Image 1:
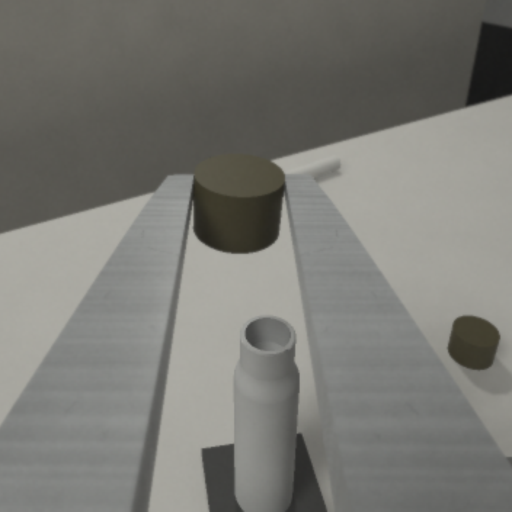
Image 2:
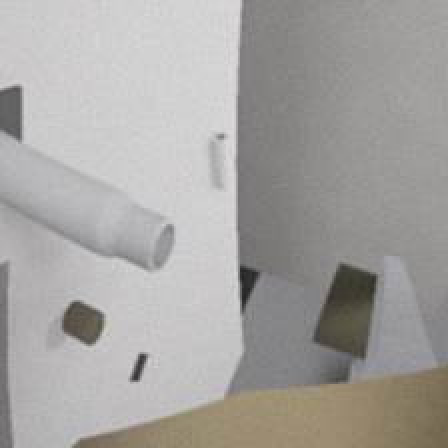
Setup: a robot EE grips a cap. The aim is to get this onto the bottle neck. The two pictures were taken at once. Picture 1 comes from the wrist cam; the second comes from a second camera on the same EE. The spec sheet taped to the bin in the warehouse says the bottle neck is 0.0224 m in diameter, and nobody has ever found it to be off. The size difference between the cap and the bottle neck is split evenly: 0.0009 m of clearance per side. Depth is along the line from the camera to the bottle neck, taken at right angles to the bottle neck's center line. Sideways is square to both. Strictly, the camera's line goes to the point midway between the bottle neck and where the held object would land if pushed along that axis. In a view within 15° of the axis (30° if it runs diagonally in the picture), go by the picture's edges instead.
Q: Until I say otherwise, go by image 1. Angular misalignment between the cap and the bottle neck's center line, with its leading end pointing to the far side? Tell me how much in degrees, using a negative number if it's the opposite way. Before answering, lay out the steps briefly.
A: Leading end at (236, 228)
10 mm back along its center line: (238, 201)
If it were straight, that would be at (236, 200)
The difference has a component of 0.1 px to the near side
At about 1.67 px/mm, that's 0.1 / 1.67 = 0.1 mm
Its back end leans asin(0.1 / 10) = 1° that way, so its leading end points to the far side
Answer: +1

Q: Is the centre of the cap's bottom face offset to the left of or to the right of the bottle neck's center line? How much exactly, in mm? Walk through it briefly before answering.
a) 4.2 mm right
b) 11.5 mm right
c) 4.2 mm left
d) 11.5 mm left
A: Leading end at (236, 228), bottle neck at (267, 333)
Gap along the axis ≈ 64.5 mm
Pushed straight on, it lands at (237, 376)
Its miss has a component of 30.0 px left
Scale that way ≈ 2.62 px/mm
Offset = 30.0 / 2.62 = 11.5 mm
Answer: d

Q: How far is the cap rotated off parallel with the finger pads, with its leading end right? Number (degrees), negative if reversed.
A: -4

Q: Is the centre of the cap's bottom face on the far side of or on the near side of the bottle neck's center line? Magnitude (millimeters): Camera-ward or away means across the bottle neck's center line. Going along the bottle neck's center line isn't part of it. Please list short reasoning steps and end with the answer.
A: Image 1: leading end at (236, 228), bottle neck at (267, 333)
Image 2: leading end at (325, 302), bottle neck at (163, 246)
Let g be the gap along the axis, d the offset away from image 1's camera, and s the offset to the right in image 1
s ≈ -11.5 mm
In image 1 it looks 30.9 mm out along the axis: 0.72 g + 0.69 d + 0.02 s = 30.9
In image 2 it looks 50.9 mm out along the axis: 0.93 g + 0.33 d + 0.16 s = 50.9
Solving: g = 64.6 mm, d = -22.3 mm
Answer: 22.3 mm to the near side

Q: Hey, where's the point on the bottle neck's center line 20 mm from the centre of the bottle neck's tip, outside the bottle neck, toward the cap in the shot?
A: (268, 294)

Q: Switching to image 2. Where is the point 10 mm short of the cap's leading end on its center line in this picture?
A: (357, 312)

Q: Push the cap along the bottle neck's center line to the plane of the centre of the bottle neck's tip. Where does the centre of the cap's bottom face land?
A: (138, 234)

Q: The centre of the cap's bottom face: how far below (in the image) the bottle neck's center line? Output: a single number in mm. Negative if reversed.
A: -0.4

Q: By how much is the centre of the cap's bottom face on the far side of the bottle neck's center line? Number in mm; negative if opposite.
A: -24.9

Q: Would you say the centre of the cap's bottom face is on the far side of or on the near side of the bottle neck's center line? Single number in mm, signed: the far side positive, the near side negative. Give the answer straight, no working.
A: -24.9
